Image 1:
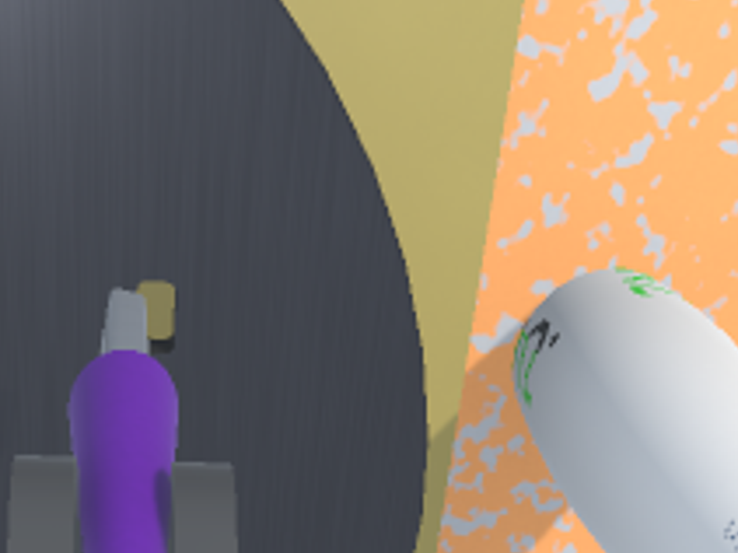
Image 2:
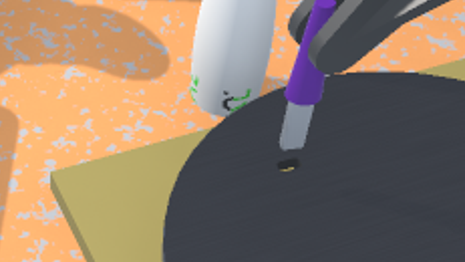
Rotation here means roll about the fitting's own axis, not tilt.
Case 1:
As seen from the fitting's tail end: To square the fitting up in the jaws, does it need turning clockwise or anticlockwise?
Anticlockwise
